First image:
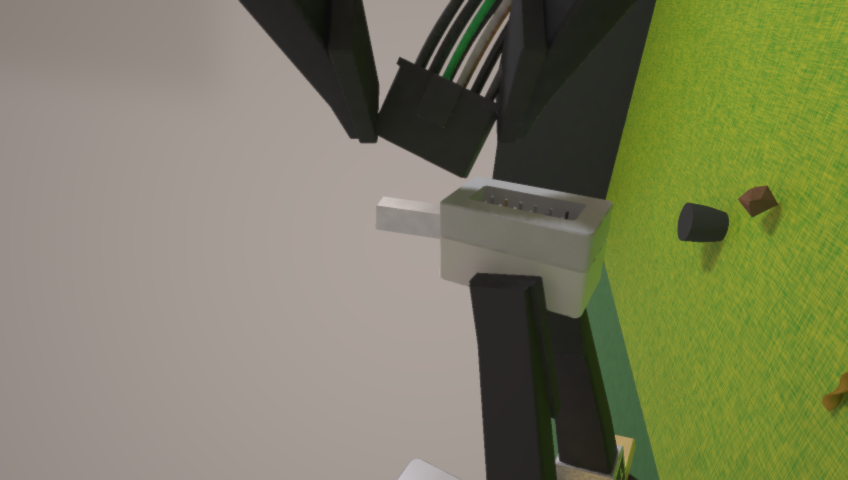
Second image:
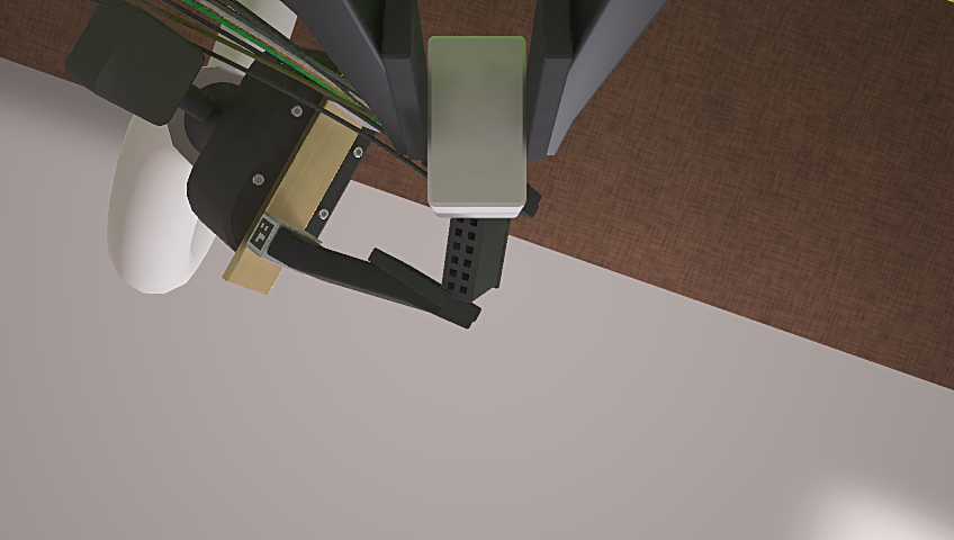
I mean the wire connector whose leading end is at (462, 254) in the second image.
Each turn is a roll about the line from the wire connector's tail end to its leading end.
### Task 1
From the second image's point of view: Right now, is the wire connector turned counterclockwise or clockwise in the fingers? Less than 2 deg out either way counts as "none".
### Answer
Counterclockwise
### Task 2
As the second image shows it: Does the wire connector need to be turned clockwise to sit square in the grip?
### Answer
Yes
